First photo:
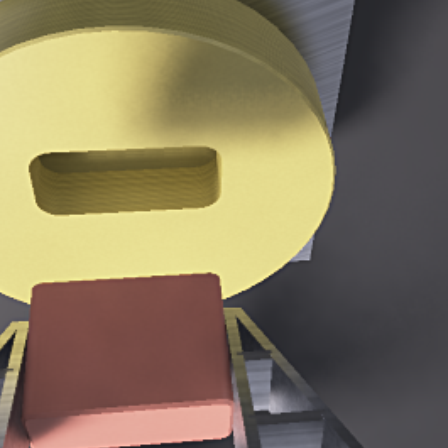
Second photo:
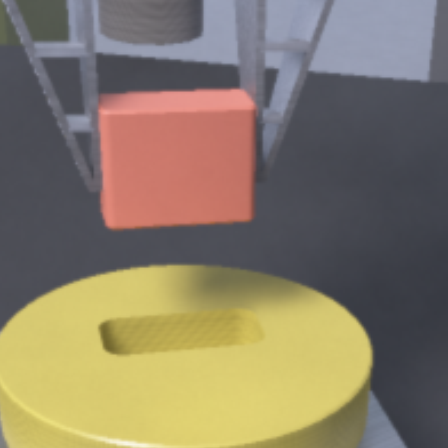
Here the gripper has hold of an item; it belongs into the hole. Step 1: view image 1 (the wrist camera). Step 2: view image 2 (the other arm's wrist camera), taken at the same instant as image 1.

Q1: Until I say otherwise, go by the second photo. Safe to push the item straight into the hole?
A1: Yes. It's lined up and straight, so slide it straight in.

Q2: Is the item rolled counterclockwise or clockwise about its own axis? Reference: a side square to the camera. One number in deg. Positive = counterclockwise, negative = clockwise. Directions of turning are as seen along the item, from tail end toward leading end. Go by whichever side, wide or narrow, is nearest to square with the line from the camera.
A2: 9
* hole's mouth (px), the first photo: (128, 181)
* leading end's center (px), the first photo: (128, 297)
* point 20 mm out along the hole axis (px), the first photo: (129, 264)
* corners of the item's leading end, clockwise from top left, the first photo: (34, 283), (216, 272), (215, 310), (43, 321)
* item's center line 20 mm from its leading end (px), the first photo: (130, 404)
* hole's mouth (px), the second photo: (182, 331)
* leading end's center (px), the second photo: (178, 215)
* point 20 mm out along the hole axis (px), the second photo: (180, 247)
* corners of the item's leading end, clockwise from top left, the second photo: (103, 209), (241, 201), (253, 221), (109, 229)
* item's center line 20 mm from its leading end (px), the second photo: (176, 120)
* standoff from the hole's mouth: 27.2 mm
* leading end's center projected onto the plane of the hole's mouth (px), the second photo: (180, 330)
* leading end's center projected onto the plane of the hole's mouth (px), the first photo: (126, 180)
